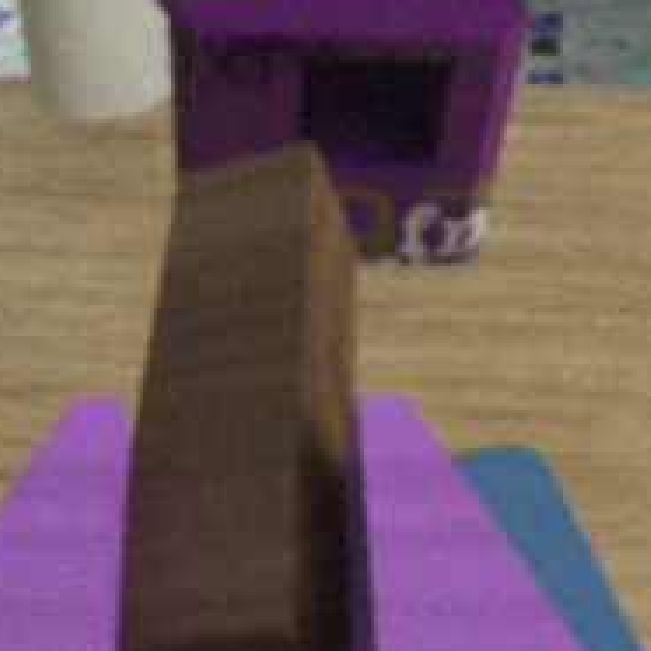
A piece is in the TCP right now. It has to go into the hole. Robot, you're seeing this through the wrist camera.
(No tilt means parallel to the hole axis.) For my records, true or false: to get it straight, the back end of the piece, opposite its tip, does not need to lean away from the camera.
False
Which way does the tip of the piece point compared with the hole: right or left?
Right
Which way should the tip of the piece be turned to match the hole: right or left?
Left
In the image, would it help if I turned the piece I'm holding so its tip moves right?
No
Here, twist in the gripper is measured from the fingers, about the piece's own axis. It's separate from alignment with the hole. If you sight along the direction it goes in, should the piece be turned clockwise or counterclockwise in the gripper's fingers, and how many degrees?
Clockwise, 21 degrees
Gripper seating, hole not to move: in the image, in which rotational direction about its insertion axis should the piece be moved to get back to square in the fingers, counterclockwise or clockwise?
Clockwise
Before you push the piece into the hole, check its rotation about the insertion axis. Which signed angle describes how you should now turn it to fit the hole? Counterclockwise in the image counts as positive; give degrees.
-21°
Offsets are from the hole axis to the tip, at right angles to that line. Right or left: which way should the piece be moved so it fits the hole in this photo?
right
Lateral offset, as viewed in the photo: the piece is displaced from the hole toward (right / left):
Left
